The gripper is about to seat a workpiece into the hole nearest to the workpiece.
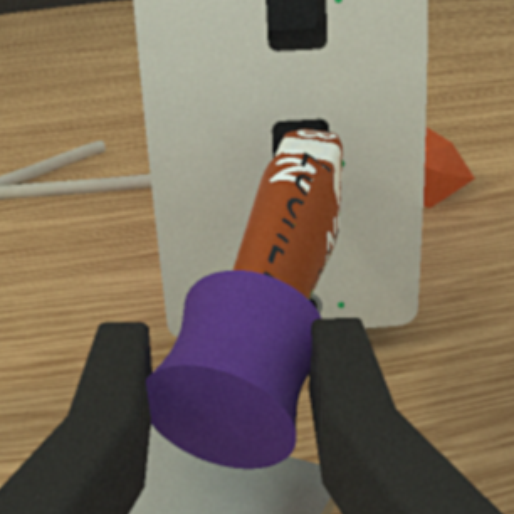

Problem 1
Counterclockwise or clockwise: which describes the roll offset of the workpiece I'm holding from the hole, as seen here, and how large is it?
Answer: Clockwise, 3°.
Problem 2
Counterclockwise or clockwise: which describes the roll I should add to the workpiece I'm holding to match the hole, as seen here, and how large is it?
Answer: Counterclockwise, 3°.
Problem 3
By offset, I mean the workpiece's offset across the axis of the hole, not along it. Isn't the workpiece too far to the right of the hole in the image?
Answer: Yes
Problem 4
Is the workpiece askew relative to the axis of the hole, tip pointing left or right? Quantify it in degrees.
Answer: 21° right
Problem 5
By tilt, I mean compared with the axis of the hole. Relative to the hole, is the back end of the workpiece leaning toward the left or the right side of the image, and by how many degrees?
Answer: Toward the left side, 21 degrees
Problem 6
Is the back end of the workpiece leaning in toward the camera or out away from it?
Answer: away
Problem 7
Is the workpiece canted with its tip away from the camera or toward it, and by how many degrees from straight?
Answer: Tip toward the camera, 9°
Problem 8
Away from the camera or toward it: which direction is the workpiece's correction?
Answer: Away from the camera.
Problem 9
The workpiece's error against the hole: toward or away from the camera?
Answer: Toward
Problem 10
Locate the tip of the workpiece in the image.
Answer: [319, 160]
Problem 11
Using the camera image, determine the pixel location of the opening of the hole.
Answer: [301, 165]
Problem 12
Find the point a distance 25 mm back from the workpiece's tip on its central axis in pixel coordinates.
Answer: [295, 222]
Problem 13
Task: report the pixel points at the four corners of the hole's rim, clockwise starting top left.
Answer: [271, 121], [329, 118], [330, 207], [274, 210]
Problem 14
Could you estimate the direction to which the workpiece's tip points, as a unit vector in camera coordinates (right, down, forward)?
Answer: [0.29, -0.59, 0.75]
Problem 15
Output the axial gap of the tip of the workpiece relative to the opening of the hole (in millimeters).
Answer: 5.9
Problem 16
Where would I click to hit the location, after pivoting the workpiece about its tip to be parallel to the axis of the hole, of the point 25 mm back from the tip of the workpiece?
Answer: [331, 202]
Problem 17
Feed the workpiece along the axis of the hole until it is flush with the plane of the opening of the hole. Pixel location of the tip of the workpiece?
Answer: [316, 151]
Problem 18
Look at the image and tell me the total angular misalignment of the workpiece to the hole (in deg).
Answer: 23
